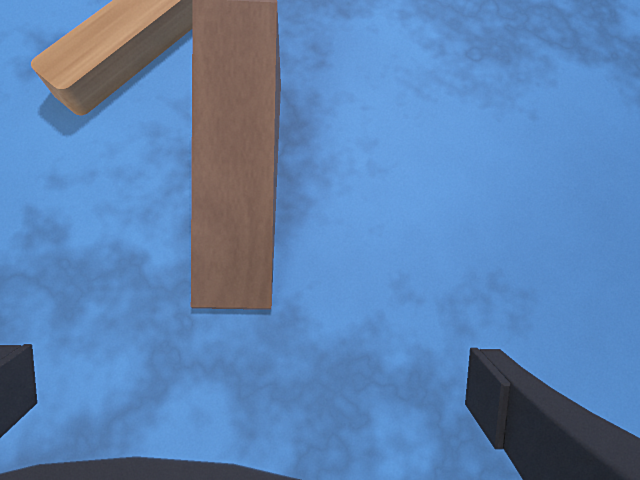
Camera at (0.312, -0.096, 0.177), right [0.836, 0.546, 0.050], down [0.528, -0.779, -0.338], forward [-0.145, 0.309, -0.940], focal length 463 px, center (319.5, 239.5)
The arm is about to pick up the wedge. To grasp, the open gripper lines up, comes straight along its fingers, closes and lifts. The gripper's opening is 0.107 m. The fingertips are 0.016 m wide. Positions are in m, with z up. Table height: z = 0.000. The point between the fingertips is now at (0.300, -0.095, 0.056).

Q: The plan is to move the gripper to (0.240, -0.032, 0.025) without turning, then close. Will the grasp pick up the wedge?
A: Yes.
